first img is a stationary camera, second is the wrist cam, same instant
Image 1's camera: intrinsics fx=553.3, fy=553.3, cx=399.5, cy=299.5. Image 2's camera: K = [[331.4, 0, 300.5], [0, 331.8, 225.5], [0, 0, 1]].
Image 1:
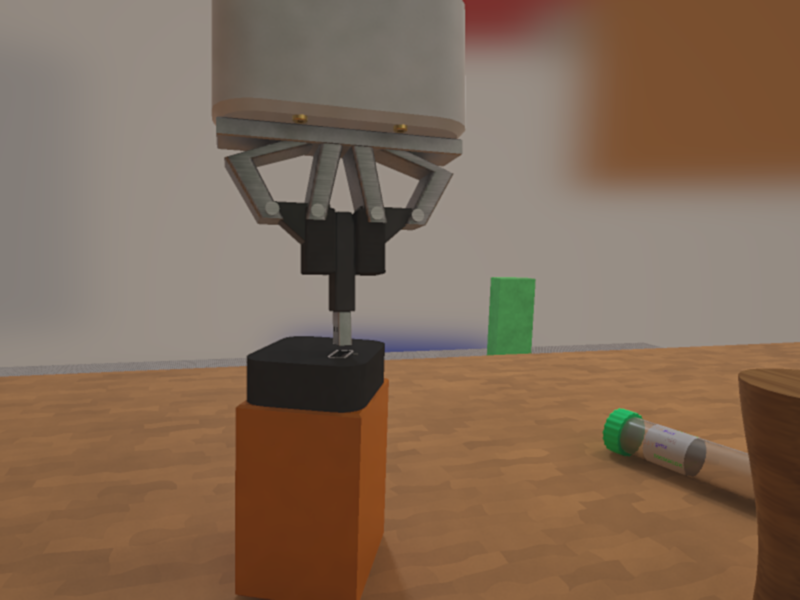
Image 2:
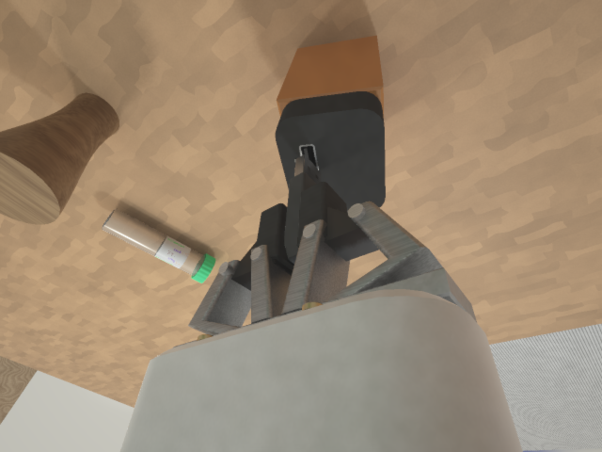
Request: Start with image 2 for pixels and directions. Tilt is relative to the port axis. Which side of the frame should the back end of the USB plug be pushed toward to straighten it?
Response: Left

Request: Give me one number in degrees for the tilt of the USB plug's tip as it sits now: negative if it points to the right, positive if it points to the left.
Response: +5°

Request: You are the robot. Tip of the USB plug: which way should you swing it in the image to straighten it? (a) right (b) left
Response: a

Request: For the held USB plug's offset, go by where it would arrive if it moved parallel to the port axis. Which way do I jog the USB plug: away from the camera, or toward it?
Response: toward

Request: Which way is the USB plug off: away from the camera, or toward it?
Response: away

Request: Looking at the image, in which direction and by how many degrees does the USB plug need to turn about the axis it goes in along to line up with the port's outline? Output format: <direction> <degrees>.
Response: clockwise 26

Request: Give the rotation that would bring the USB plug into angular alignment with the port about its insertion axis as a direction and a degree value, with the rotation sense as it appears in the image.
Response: clockwise 26 deg

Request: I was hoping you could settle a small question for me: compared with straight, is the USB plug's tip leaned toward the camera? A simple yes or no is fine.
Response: Yes

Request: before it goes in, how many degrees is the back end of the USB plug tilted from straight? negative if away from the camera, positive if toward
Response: -5°
